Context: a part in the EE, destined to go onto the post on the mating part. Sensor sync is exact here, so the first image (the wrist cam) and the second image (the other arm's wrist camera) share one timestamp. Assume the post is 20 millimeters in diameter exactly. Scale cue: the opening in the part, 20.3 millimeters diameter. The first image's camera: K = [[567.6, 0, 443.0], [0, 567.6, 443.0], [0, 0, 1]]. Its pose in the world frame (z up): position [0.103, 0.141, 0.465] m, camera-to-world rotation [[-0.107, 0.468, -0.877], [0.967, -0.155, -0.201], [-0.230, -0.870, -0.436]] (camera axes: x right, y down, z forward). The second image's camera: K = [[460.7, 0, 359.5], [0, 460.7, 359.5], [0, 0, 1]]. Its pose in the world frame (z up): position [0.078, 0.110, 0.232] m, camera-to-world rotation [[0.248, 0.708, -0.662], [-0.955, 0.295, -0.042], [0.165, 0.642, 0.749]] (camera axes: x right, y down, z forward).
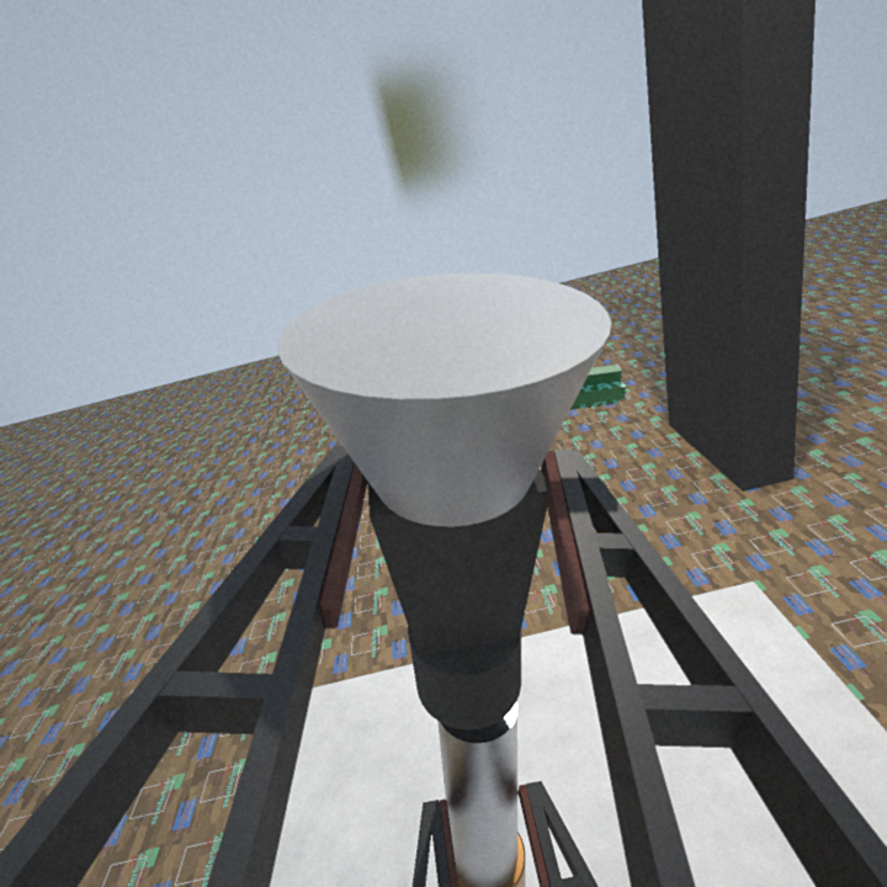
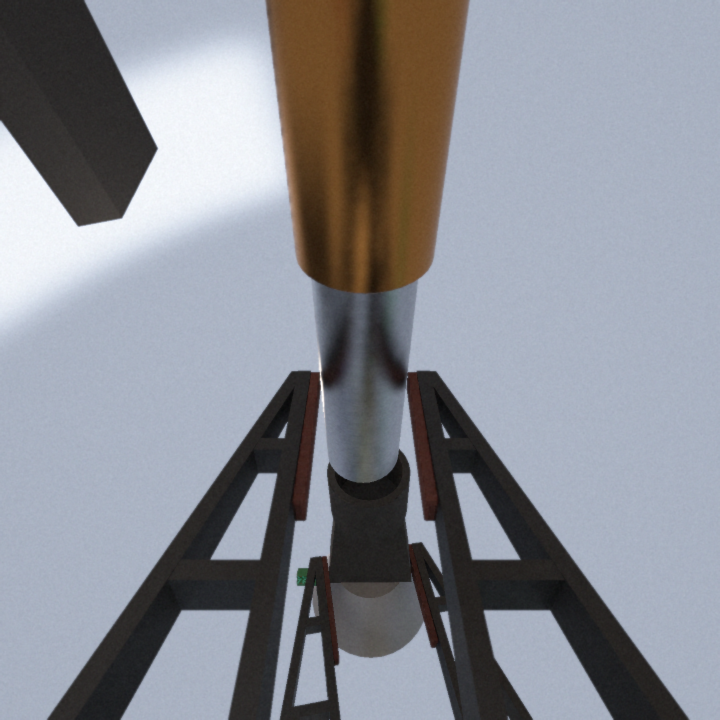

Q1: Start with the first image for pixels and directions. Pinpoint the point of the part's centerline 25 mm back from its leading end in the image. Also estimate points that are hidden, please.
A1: (463, 607)
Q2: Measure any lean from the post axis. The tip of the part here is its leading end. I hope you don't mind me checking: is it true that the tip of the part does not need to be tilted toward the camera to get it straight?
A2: No
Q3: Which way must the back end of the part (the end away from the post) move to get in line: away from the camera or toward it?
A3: Away from the camera
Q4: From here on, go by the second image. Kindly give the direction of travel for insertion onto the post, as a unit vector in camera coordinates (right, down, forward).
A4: [0.00, -0.68, -0.73]
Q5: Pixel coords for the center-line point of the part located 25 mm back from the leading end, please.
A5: (369, 513)
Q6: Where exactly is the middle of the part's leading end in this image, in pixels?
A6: (368, 469)
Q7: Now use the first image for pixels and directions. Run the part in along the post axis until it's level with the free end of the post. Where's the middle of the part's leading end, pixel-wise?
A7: (470, 708)
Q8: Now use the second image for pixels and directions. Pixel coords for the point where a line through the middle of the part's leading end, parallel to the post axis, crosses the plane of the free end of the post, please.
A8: (369, 451)
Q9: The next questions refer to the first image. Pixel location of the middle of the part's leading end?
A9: (468, 679)
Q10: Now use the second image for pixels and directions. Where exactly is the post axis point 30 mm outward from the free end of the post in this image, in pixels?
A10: (362, 499)
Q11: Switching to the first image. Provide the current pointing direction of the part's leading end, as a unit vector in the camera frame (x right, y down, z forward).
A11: [0.07, 0.84, 0.54]
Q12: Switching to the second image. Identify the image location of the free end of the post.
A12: (362, 450)
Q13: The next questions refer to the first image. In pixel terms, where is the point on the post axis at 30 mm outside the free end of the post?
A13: (472, 615)
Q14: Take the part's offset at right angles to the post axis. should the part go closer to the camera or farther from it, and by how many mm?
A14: farther from the camera, 0.6 mm
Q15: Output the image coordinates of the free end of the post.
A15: (476, 705)
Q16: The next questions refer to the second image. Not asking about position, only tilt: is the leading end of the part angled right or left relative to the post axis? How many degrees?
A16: 1° left
